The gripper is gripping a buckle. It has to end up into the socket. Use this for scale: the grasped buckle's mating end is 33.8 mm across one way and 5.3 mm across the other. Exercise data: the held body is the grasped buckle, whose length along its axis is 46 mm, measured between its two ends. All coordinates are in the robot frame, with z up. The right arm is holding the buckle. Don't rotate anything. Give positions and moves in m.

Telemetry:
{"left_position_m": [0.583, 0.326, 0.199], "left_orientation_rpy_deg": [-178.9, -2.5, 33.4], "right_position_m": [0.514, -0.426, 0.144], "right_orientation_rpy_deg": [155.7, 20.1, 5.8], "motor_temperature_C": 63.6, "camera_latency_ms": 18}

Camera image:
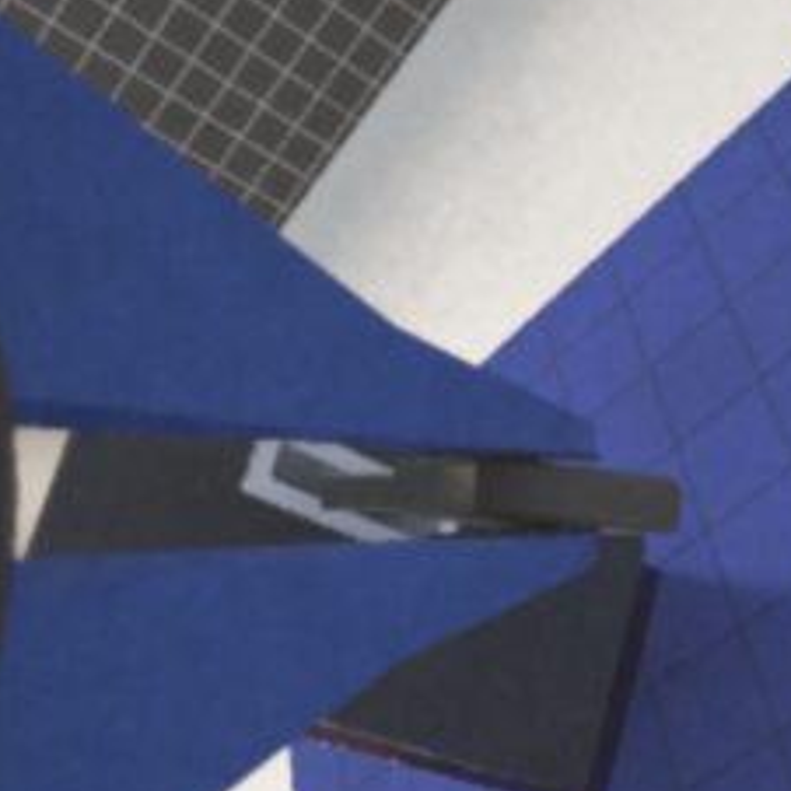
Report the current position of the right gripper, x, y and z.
[0.514, -0.426, 0.144]

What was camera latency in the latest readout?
18 ms

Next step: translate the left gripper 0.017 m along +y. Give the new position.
[0.583, 0.343, 0.199]
